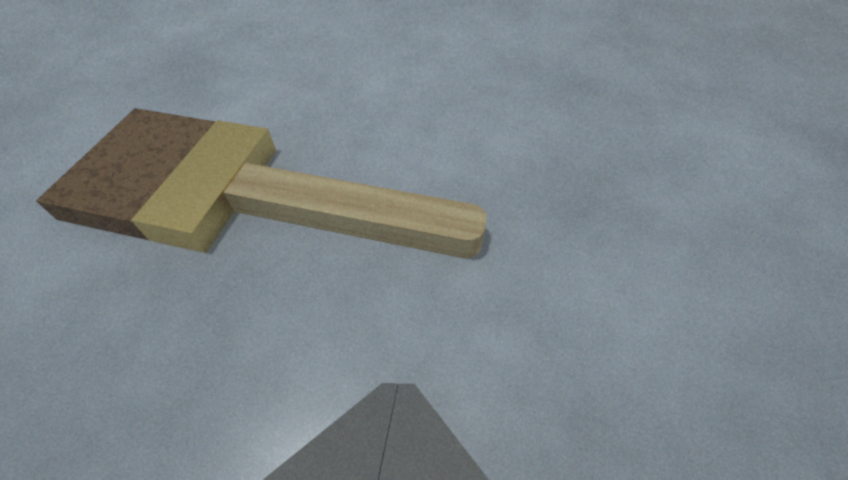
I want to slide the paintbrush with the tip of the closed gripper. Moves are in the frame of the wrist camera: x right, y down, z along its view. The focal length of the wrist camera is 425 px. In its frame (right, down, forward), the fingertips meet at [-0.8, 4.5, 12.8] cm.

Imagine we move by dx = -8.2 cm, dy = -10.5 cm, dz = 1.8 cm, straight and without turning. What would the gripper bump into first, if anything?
Nothing
